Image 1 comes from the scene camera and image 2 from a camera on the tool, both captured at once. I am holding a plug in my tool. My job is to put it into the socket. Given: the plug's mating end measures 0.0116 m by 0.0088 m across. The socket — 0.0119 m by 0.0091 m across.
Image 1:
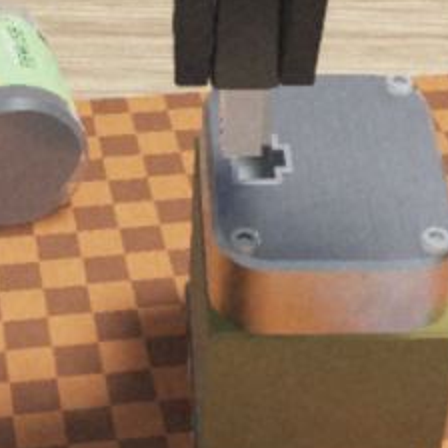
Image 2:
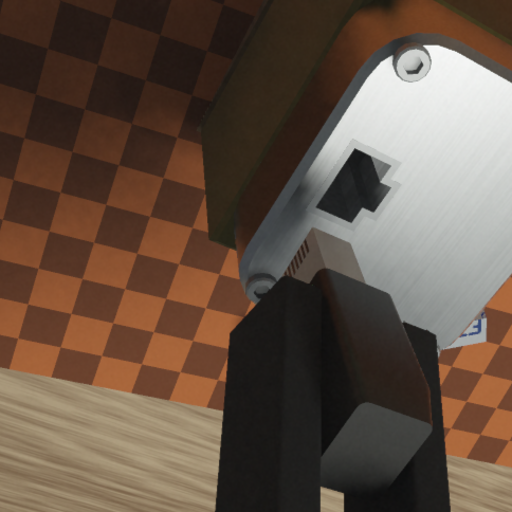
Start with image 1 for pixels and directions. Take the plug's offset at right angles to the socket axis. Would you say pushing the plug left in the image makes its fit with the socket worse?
Yes

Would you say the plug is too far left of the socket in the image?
Yes

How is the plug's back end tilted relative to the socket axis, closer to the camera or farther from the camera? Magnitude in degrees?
Farther, 5°

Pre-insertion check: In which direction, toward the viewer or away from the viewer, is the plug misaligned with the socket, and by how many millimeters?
Toward the viewer, 9.3 mm

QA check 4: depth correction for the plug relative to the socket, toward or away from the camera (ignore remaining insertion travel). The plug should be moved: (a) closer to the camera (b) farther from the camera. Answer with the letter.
b
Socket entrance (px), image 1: (255, 158)
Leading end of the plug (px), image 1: (239, 138)
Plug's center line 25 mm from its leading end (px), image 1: (244, 17)
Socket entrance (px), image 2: (353, 186)
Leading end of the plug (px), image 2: (311, 264)
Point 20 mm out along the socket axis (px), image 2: (375, 261)
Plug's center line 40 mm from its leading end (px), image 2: (367, 445)
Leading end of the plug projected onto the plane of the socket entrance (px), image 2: (302, 219)
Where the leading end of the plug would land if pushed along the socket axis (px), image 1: (236, 190)

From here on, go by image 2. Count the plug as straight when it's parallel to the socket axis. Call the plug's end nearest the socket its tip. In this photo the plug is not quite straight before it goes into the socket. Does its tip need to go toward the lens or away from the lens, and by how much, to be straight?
Toward the lens, 4°

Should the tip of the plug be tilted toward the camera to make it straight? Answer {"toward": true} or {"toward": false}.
{"toward": true}
